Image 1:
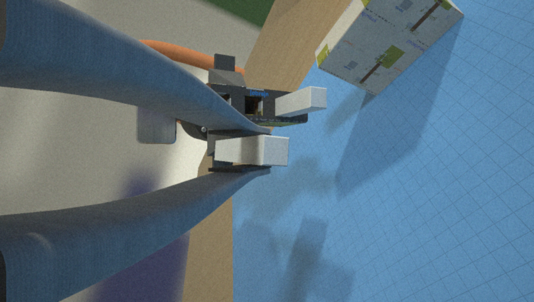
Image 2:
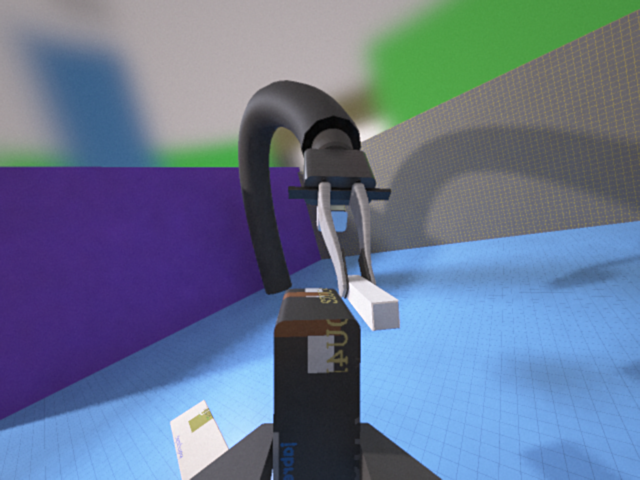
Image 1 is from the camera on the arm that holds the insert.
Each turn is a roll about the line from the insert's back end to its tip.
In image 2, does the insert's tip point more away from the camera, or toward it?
Toward
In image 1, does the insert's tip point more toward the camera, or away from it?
Away
